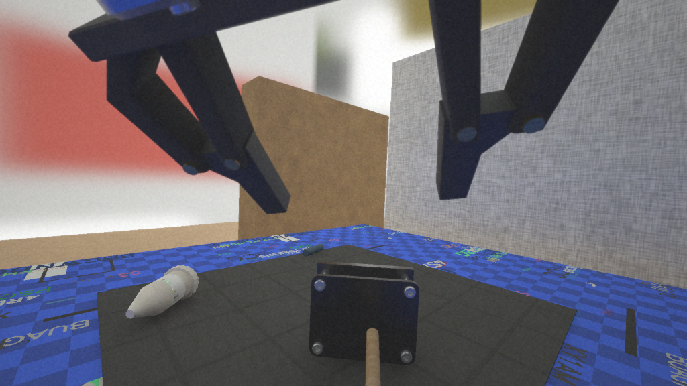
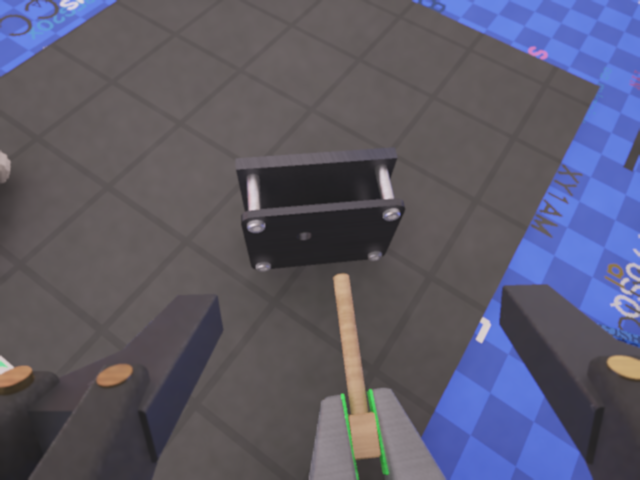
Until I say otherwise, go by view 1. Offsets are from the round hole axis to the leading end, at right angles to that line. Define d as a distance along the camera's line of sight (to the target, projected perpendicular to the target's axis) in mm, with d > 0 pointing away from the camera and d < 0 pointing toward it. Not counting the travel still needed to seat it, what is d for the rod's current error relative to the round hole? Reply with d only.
3.2
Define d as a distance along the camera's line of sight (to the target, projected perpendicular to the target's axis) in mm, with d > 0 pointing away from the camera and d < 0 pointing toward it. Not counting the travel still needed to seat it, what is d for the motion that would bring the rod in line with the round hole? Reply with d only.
-3.2
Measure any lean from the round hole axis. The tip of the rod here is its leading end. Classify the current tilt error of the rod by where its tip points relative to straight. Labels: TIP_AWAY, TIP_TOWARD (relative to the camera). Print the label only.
TIP_TOWARD
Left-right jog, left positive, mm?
12.9 mm
